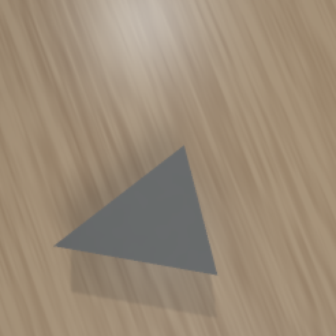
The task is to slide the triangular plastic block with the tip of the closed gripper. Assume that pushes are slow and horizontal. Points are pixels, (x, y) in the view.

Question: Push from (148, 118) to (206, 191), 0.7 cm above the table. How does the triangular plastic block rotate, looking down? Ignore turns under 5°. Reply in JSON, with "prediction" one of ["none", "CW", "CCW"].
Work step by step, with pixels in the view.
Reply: In the view, it goes mostly down.
The center of mass is at (153, 223).
The push's line passes right of the center of mass.
Pushing down, right of the center of mass, turns it clockwise.
Answer: {"prediction": "CW"}
